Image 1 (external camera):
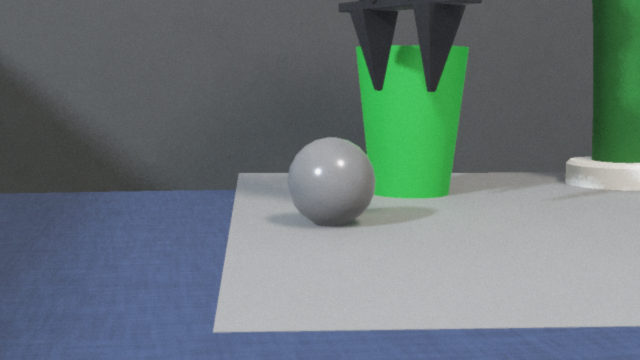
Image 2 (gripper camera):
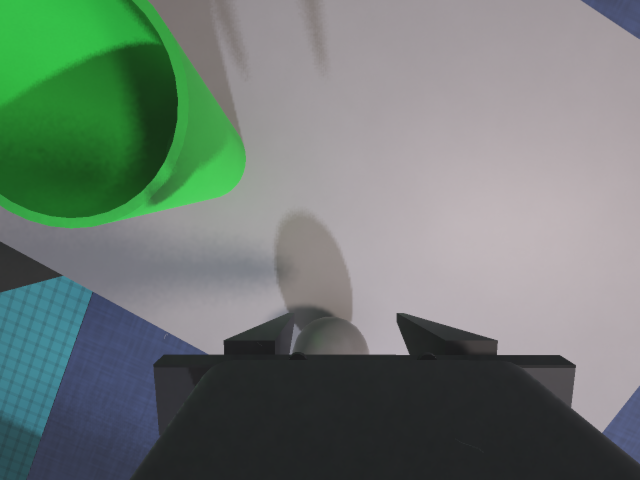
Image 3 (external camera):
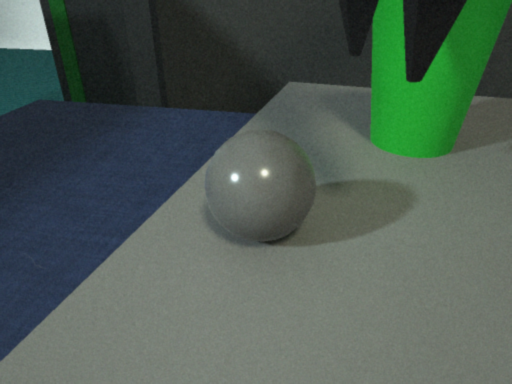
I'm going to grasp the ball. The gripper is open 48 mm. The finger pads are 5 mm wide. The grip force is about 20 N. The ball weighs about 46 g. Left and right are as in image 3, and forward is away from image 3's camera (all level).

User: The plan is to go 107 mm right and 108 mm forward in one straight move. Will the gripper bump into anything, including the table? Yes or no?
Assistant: Yes
